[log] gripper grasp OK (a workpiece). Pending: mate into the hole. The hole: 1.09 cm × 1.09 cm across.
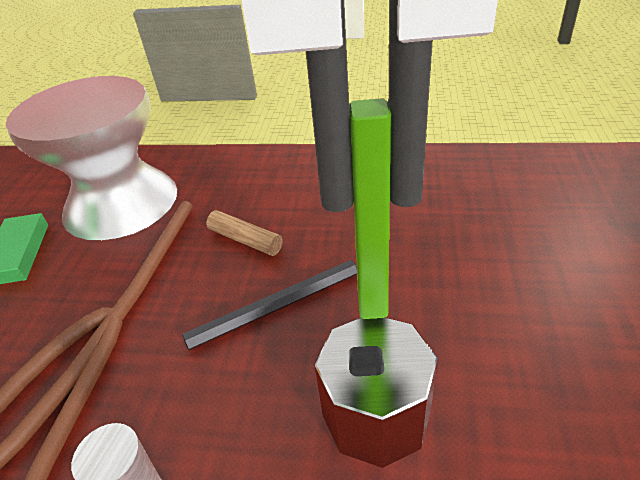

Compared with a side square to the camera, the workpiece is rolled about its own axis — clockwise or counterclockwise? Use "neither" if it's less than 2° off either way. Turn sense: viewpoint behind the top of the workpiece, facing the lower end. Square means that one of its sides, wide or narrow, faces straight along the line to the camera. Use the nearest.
counterclockwise
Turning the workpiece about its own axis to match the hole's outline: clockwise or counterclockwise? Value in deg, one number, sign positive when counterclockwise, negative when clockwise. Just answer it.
0
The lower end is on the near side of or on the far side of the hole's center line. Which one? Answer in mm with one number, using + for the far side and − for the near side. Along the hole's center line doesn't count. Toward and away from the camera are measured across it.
19.0
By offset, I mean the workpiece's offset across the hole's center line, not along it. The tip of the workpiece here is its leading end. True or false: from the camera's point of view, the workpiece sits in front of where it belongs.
False
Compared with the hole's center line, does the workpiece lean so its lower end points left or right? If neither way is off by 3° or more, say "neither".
neither
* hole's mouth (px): (366, 360)
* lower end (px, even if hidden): (373, 308)
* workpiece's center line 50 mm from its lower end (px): (370, 189)
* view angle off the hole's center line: 34°
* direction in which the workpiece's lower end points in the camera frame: [0.08, 0.74, 0.67]
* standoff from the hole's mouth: 2.7 mm
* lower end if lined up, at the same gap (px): (365, 355)
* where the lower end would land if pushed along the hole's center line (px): (373, 313)
